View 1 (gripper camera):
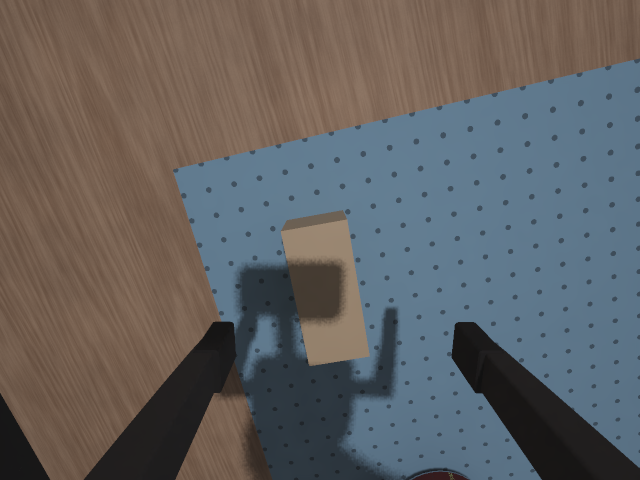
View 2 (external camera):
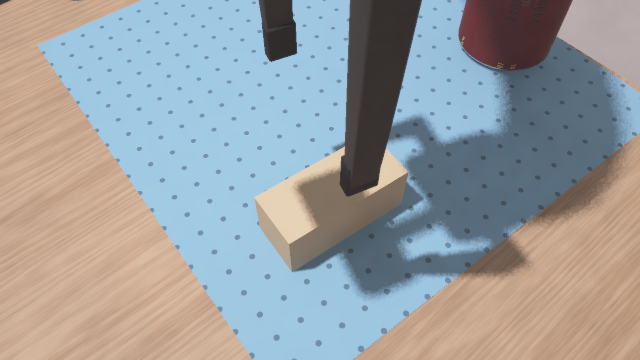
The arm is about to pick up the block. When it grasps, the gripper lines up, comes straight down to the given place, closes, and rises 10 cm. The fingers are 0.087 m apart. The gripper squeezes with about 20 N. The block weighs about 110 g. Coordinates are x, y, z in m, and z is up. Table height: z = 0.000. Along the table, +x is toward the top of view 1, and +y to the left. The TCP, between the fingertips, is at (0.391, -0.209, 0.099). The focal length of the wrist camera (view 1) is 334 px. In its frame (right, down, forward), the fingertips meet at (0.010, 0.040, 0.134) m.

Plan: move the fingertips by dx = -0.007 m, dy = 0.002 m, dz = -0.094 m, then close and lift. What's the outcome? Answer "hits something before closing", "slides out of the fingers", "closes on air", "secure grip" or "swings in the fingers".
secure grip

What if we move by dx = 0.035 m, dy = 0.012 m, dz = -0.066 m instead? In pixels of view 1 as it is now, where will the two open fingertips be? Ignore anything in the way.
(240, 224) and (392, 224)

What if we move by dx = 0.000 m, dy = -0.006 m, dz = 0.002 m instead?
(249, 342) and (469, 343)

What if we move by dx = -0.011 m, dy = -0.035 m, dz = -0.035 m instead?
(321, 323) and (491, 323)

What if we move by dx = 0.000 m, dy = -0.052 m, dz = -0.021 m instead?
(358, 316) and (547, 317)
